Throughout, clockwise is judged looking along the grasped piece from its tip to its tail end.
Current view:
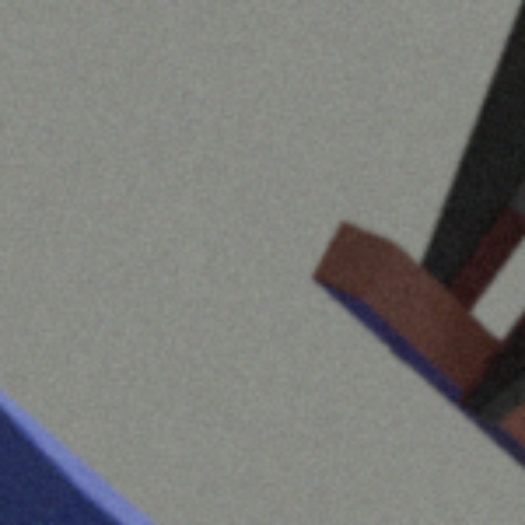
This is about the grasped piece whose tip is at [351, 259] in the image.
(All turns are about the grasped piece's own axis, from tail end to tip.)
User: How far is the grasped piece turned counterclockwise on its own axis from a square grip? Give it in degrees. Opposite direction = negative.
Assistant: 11
